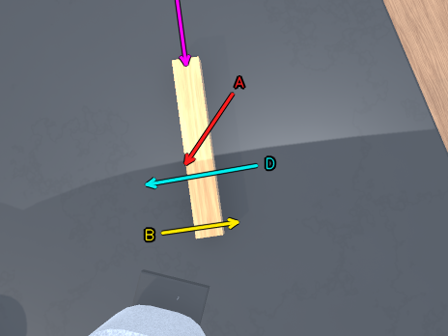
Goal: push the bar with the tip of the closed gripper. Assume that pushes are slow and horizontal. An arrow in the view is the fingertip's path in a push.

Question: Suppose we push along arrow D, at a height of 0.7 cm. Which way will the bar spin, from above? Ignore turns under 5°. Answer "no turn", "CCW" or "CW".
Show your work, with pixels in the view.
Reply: The push goes from (256, 165) to (147, 184).
In the view, it goes mostly left.
The center of mass is at (198, 147).
The push's line passes below the center of mass.
Pushing left, below the center of mass, turns it clockwise.
Answer: CW
